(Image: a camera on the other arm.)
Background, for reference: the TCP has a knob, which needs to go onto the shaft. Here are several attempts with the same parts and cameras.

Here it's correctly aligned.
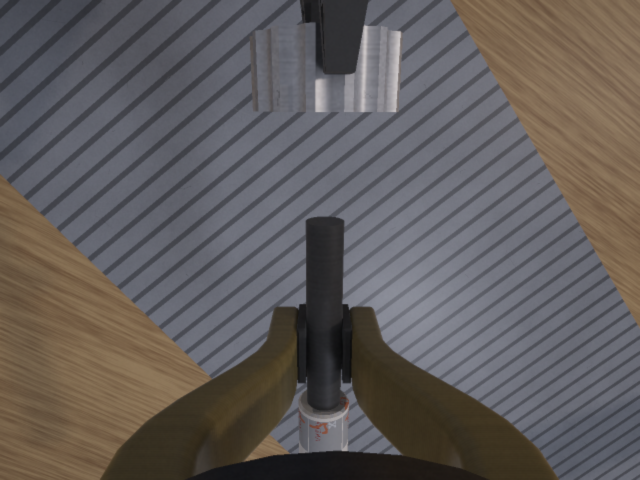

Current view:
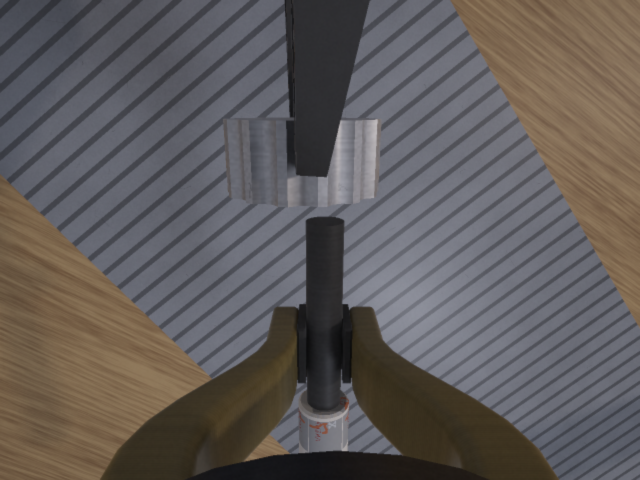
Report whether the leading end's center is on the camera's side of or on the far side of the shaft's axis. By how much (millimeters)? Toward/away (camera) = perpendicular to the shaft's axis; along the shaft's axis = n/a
camera's side, 7.6 mm
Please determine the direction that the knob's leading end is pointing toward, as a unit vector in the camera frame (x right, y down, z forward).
[0.00, 0.95, 0.31]

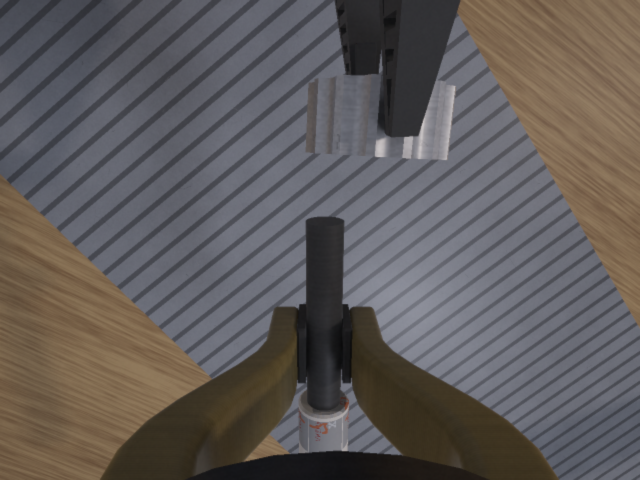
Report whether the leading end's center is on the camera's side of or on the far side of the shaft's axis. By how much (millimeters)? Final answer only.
far side, 1.1 mm
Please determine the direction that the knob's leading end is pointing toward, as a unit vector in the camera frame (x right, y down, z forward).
[-0.05, 0.97, 0.23]

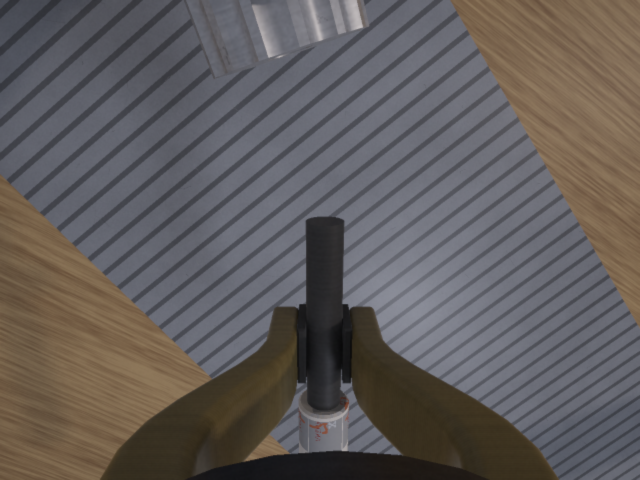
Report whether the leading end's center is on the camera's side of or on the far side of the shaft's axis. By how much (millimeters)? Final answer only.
camera's side, 6.6 mm
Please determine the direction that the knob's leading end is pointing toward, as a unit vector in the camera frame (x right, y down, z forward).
[0.29, 0.87, 0.40]

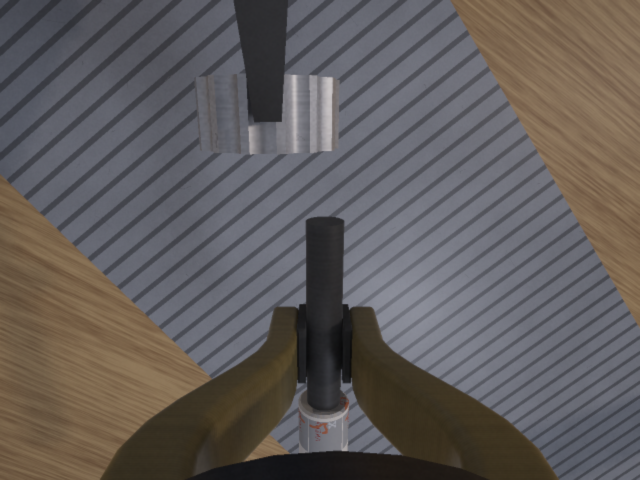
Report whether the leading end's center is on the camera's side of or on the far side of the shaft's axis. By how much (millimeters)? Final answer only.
far side, 3.4 mm
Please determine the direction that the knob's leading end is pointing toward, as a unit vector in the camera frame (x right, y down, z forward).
[0.00, 0.95, 0.30]

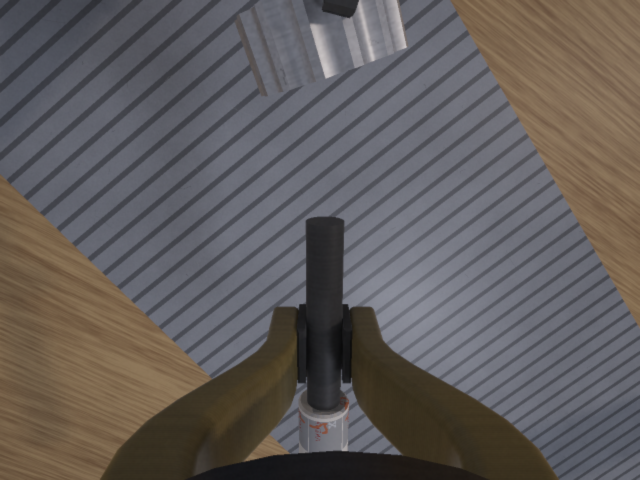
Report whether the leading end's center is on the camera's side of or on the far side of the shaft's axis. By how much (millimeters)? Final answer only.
camera's side, 2.1 mm
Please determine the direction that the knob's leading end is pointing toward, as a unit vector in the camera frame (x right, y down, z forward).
[0.31, 0.86, 0.40]

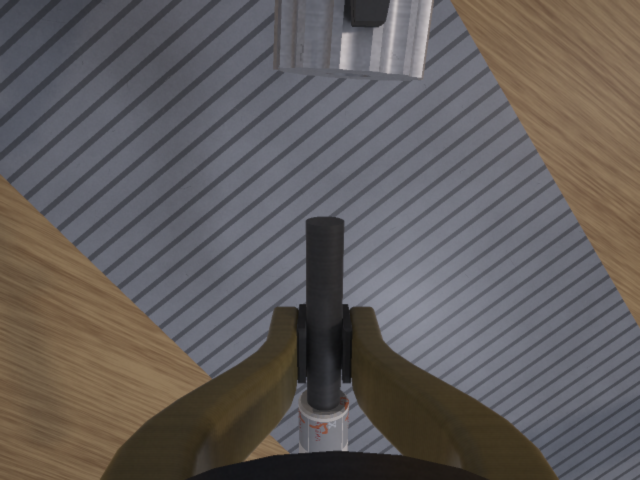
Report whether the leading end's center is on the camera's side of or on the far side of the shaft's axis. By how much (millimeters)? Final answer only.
camera's side, 0.4 mm
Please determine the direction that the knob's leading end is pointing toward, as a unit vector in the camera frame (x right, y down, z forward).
[-0.07, 0.94, 0.33]

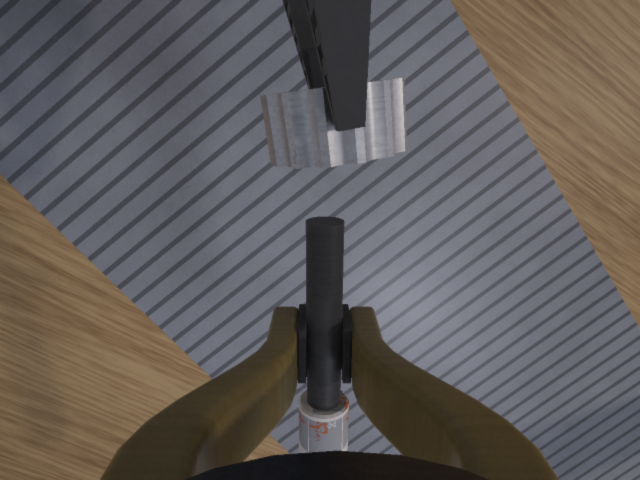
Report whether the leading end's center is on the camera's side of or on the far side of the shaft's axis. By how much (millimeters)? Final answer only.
far side, 2.7 mm
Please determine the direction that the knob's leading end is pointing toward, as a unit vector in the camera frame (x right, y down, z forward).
[0.12, 0.93, 0.36]
